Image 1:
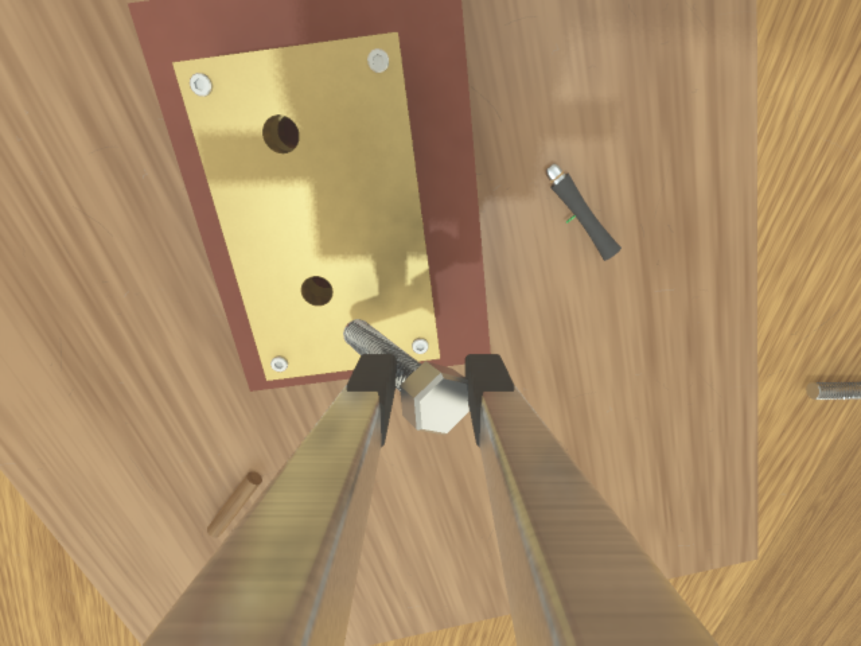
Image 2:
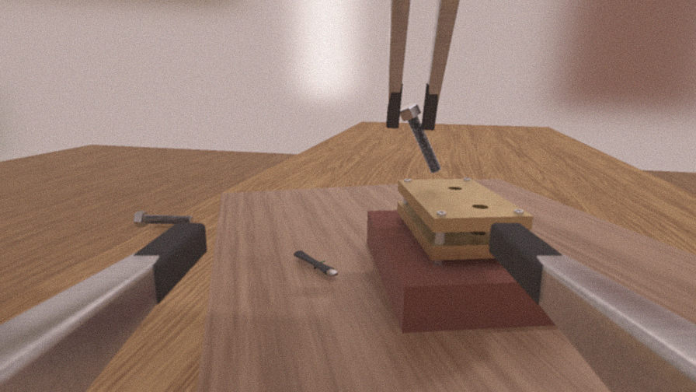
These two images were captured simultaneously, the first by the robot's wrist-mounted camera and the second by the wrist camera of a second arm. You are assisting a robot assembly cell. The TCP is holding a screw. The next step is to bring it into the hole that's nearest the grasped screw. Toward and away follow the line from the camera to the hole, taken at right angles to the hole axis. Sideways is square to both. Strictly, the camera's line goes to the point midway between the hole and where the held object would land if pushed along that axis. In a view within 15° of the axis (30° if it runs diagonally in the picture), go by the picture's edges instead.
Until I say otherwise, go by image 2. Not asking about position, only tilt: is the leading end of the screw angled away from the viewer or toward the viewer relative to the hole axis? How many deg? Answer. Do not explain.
away, 10°
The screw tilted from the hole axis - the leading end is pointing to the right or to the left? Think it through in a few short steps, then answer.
Leading end at (436, 170)
30 mm back along its center line: (418, 131)
If it were straight, that would be at (438, 126)
The difference has a component of 20.0 px to the left
At about 1.54 px/mm, that's 20.0 / 1.54 = 13.0 mm
Its tail end leans asin(13.0 / 30) = 26° that way, so its leading end points to the right
Answer: right
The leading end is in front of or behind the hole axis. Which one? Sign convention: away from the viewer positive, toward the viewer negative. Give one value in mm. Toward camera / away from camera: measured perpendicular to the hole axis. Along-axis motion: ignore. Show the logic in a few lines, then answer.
Image 2: leading end at (436, 170), hole at (455, 188)
Image 1: leading end at (356, 332), hole at (317, 291)
Let g be the gap along the axis, d the offset away from image 2's camera, and s the offset to the right in image 2
s ≈ -13.2 mm
In image 2 it looks 11.0 mm out along the axis: 0.97 g + 0.24 d + 0.01 s = 11.0
In image 1 it looks 5.4 mm out along the axis: 0.38 g + 0.88 d + 0.27 s = 5.4
Solving: g = 10.0 mm, d = 5.9 mm
Answer: 5.9
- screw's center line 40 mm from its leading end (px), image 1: (426, 390)
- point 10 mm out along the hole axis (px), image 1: (310, 304)
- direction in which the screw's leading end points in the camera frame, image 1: [-0.49, -0.29, 0.82]
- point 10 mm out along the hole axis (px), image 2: (456, 173)
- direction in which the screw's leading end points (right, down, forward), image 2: [0.45, 0.85, 0.29]
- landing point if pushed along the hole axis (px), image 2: (435, 185)
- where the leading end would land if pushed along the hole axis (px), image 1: (359, 317)
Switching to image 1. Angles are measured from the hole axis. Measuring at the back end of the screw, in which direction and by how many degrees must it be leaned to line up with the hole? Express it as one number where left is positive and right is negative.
+24°
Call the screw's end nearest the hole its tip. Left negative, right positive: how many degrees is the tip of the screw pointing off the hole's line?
-24°
